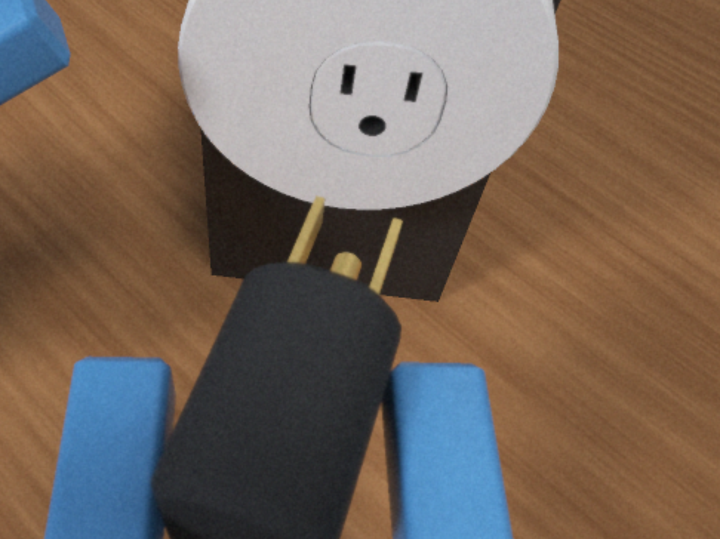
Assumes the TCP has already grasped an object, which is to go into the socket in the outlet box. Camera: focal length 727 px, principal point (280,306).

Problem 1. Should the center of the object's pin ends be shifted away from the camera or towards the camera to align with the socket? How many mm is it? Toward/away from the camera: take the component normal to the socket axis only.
away, 4 mm
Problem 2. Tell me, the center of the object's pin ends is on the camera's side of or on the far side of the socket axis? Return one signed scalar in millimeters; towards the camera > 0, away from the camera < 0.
4
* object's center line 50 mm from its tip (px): (247,518)
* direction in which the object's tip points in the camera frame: [0.33, -0.79, 0.52]
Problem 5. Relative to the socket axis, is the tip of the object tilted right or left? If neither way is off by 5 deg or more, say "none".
right
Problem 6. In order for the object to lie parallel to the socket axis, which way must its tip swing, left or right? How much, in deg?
left, 13 deg
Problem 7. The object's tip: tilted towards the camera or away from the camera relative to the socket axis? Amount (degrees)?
away, 1 deg
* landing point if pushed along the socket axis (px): (365,86)
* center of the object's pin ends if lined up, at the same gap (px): (366,255)
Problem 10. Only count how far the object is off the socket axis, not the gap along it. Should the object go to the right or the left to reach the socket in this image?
The right
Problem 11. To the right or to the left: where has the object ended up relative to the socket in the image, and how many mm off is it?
To the left, 2 mm
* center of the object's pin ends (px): (353,238)
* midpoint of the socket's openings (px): (376,104)
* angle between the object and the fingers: 19 deg
